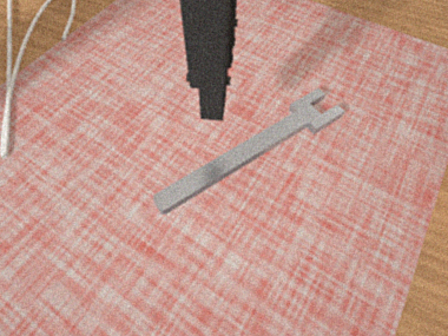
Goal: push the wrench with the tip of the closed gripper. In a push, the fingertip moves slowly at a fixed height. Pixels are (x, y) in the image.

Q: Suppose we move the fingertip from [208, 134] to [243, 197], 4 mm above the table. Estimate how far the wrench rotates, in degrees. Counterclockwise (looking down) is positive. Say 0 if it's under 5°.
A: 30
